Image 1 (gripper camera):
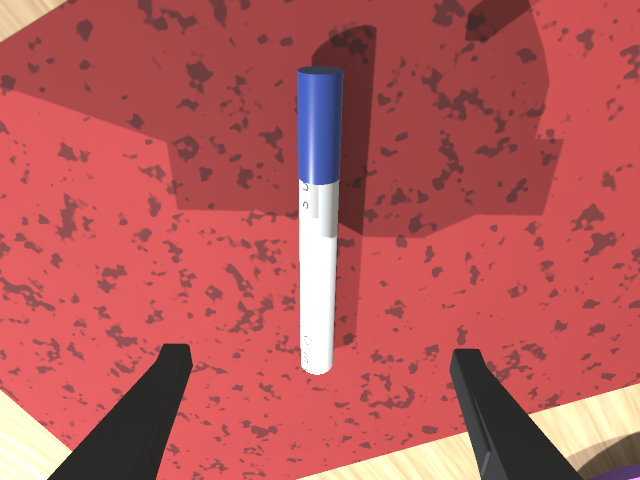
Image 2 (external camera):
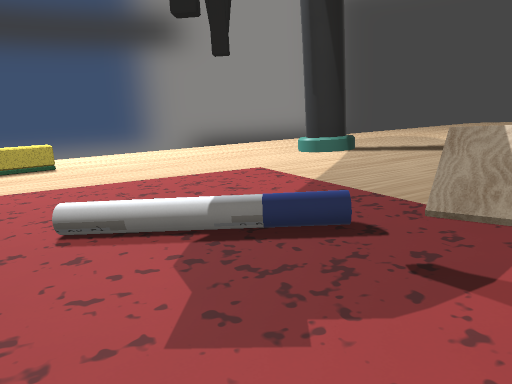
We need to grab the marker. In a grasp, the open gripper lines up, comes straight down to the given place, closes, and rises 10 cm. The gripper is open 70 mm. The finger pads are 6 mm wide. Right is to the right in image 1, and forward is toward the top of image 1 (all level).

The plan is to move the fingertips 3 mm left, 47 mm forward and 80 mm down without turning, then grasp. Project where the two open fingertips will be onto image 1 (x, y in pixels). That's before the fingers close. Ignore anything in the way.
[219, 104] and [409, 107]

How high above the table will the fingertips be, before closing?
6 mm

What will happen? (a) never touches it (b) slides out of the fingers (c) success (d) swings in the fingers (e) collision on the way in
c
